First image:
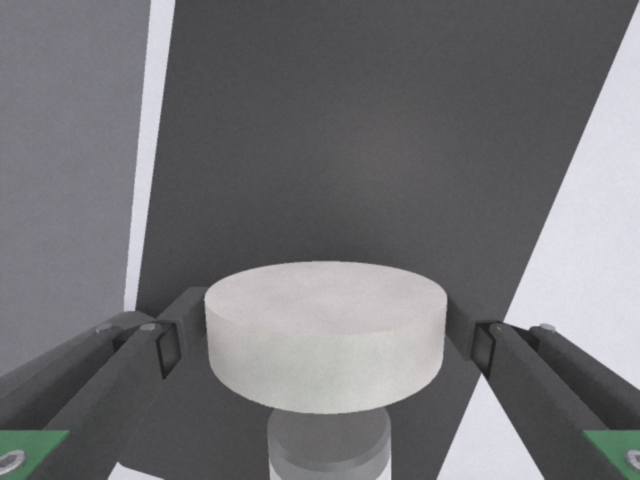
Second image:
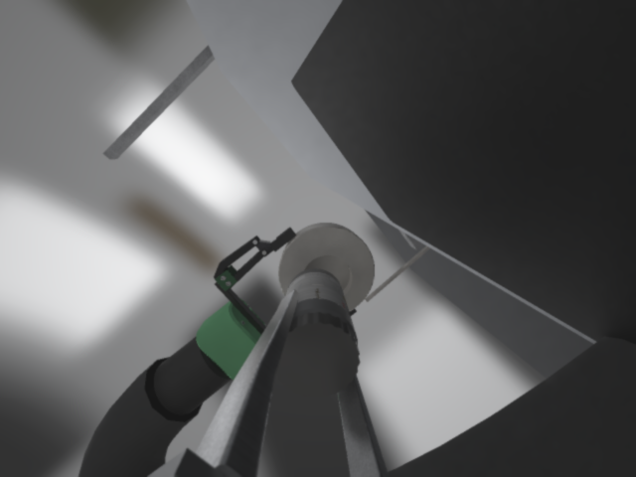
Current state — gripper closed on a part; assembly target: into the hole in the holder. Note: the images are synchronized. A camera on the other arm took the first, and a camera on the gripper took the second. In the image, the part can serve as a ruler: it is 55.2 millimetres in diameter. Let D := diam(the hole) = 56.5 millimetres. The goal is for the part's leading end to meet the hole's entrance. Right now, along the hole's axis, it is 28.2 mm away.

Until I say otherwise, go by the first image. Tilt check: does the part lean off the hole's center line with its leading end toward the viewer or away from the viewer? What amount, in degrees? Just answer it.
Away, 1°

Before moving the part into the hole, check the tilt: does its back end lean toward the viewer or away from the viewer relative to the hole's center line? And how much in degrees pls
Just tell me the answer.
Toward, 1°

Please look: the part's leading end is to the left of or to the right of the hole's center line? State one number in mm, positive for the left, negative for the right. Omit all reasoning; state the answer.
-6.2

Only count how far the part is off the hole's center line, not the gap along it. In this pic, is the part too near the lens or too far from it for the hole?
Too near

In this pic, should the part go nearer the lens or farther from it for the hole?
Farther

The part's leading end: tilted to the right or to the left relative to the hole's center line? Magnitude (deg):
Left, 2°

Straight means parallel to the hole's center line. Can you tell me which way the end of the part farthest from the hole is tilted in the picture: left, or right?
Right
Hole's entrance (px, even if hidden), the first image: (315, 342)
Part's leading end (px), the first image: (328, 415)
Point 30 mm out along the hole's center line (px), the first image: (315, 398)
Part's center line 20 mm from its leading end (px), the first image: (330, 454)
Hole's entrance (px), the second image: (327, 279)
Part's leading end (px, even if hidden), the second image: (314, 294)
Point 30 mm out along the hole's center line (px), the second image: (330, 291)
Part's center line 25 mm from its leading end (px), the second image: (315, 306)
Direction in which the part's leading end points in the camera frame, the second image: [-0.03, -0.20, 0.98]
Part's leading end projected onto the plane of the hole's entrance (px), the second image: (313, 283)
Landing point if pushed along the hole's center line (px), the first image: (328, 358)
